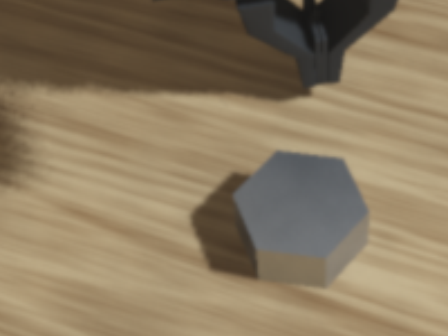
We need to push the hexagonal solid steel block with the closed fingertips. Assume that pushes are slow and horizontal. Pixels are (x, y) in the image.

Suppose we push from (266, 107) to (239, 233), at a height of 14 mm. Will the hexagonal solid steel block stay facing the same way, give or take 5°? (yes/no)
no
